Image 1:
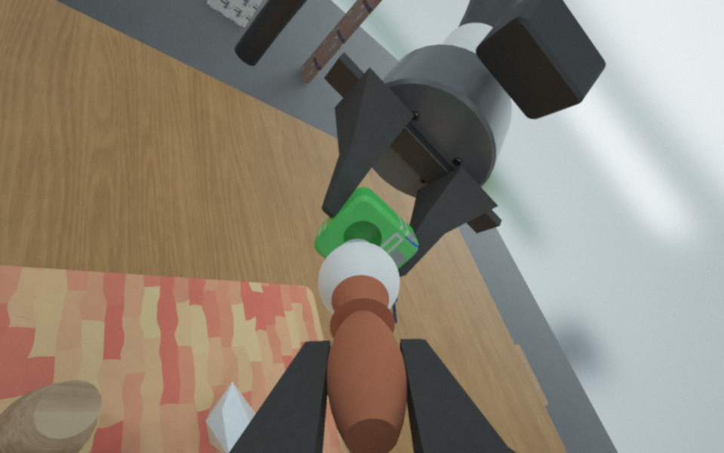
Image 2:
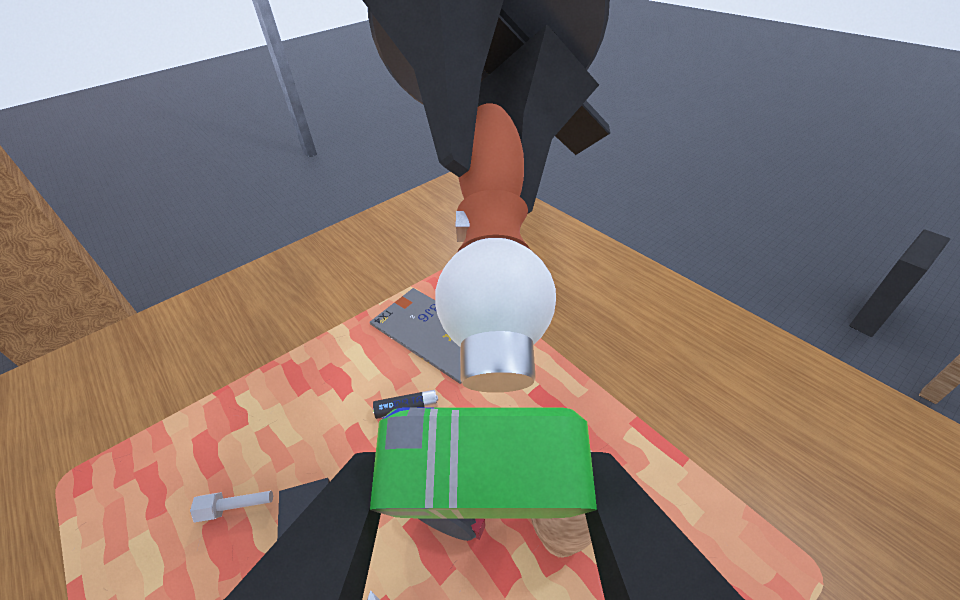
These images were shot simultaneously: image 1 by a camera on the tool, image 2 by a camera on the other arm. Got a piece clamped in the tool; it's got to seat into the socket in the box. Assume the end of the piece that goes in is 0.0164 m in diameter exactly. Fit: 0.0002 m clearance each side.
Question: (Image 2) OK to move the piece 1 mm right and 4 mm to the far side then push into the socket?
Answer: Not yet. That move goes the wrong way. Move the piece 1 mm right and 4 mm to the near side. Then slide it straight in.
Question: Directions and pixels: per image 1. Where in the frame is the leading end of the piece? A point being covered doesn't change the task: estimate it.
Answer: (356, 256)
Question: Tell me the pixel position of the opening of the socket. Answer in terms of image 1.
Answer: (362, 238)
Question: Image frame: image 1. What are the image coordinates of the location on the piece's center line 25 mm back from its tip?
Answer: (359, 288)
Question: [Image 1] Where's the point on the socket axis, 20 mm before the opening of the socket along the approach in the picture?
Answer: (363, 259)
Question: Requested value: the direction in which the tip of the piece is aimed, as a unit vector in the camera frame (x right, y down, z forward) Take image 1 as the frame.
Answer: [-0.05, -0.35, 0.94]
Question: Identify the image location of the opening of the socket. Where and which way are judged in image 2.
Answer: (503, 425)
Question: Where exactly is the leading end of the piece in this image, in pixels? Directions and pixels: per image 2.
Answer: (498, 383)
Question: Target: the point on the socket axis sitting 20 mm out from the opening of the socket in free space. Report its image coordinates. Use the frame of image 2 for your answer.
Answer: (501, 333)
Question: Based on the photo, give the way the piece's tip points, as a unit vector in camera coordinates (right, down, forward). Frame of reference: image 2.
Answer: [0.02, 0.90, -0.44]
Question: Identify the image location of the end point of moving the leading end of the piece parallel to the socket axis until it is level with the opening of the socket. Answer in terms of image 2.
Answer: (499, 429)
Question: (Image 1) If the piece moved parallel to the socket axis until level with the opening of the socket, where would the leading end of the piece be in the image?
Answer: (356, 246)
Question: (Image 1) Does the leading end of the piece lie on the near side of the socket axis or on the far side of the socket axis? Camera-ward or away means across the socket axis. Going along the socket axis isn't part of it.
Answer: far side
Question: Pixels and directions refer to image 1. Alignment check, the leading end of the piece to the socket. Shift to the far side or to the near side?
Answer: near side
